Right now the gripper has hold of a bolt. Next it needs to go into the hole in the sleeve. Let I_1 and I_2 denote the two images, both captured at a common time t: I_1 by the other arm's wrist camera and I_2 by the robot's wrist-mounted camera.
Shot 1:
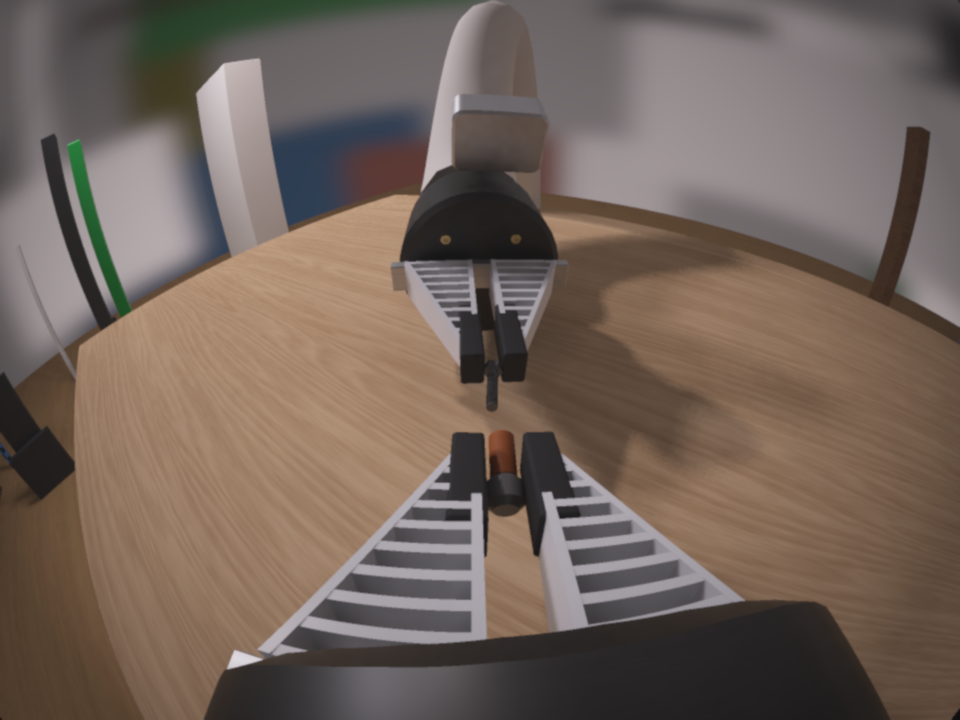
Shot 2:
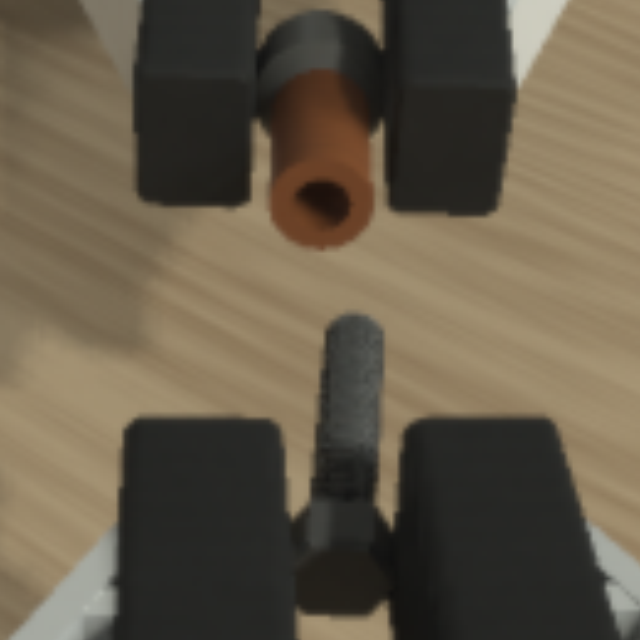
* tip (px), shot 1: [491, 407]
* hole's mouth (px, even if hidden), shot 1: [501, 438]
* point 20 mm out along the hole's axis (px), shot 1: [498, 391]
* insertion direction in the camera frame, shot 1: [0.01, 0.62, -0.79]
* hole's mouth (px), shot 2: [321, 205]
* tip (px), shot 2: [354, 335]
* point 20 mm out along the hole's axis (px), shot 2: [322, 368]
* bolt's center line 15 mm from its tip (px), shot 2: [343, 492]
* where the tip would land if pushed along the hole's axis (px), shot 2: [351, 225]
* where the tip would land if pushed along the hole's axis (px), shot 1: [493, 441]
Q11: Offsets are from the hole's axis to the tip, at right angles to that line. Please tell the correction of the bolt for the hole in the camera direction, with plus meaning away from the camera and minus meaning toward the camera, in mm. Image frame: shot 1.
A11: -1.4 mm
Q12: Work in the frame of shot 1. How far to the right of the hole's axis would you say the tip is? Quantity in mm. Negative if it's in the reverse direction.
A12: -2.3
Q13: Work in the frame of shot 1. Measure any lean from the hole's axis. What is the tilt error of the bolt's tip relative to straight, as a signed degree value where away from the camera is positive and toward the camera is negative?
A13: -4.1°
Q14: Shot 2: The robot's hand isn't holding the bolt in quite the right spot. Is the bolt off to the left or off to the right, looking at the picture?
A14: It's off to the right.
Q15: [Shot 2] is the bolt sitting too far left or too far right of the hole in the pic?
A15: too far right
